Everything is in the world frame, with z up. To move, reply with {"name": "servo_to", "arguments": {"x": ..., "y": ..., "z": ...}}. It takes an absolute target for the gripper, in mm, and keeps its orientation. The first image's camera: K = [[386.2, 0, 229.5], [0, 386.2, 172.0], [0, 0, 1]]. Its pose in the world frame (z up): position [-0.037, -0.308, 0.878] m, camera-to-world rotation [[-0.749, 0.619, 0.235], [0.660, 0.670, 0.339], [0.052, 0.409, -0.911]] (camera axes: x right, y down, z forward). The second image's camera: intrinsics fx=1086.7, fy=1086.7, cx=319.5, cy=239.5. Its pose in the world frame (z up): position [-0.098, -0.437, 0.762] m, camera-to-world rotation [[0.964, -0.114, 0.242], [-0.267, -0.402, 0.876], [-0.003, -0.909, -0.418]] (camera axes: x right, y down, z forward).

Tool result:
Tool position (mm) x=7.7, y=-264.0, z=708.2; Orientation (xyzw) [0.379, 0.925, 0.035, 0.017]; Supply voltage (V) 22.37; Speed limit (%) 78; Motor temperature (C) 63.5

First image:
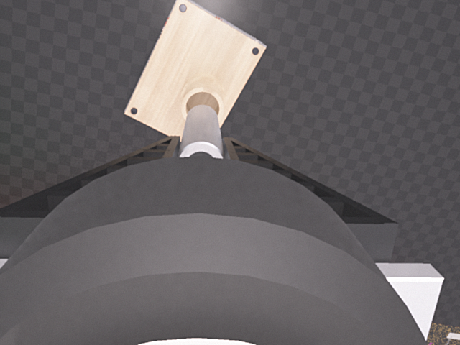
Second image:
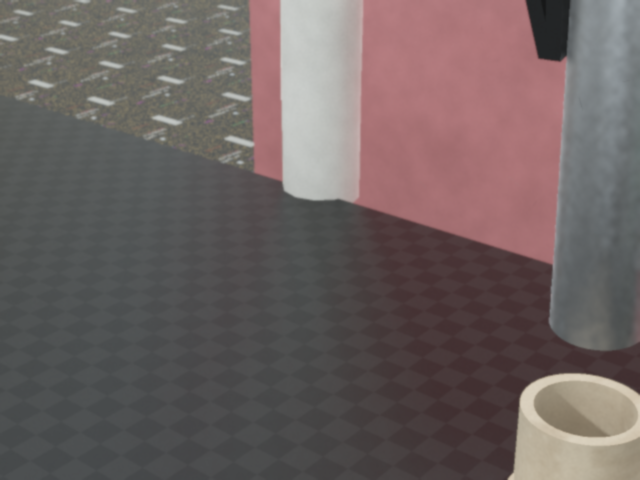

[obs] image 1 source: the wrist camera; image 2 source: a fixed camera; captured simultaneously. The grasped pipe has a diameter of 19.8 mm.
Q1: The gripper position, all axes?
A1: x=7.7, y=-264.0, z=708.2

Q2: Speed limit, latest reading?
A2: 78%
